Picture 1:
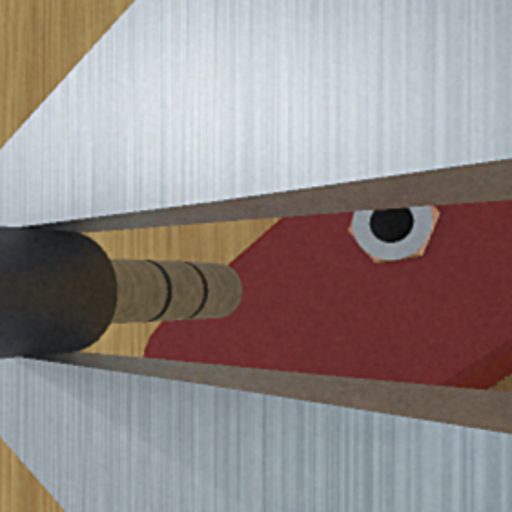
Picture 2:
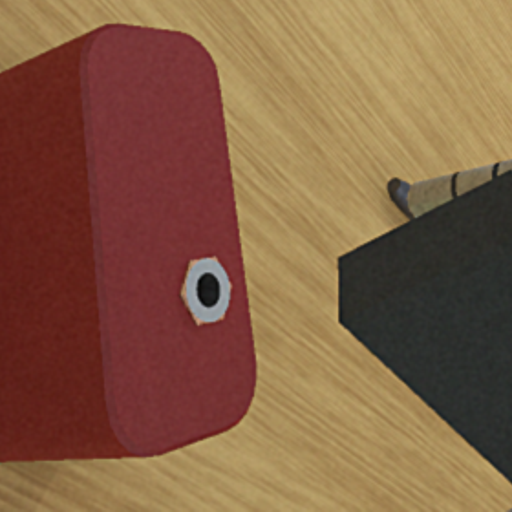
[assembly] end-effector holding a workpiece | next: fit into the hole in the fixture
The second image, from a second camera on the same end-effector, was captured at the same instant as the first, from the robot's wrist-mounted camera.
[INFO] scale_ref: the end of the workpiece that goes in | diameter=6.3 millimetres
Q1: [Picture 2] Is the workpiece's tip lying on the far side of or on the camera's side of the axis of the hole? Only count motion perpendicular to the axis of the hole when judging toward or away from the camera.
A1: camera's side
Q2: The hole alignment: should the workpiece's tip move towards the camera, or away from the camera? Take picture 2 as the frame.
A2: away
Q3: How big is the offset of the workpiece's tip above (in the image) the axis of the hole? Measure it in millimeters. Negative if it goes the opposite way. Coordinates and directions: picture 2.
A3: 7.9
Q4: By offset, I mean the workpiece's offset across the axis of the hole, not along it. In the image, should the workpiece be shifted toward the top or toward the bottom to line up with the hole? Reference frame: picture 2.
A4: Toward the bottom
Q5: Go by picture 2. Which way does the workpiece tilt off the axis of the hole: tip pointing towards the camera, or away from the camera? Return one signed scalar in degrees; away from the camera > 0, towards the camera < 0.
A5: 1
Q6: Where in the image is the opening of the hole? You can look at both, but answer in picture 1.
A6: (391, 222)
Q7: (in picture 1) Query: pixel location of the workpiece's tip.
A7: (219, 290)
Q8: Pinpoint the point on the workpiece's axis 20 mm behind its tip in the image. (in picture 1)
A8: (125, 291)
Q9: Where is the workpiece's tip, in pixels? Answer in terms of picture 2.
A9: (415, 202)
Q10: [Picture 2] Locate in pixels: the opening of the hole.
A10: (208, 289)
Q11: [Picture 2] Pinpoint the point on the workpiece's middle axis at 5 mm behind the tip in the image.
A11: (440, 197)
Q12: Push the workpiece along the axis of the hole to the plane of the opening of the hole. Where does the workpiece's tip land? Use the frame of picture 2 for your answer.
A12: (172, 255)
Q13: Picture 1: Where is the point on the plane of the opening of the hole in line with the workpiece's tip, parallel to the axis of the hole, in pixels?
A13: (388, 292)
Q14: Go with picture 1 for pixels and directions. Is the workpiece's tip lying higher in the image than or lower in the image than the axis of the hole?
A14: lower
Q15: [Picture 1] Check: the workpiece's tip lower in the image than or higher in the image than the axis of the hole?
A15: lower
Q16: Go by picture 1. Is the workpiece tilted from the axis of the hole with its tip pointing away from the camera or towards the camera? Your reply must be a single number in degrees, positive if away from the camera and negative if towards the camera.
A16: 0
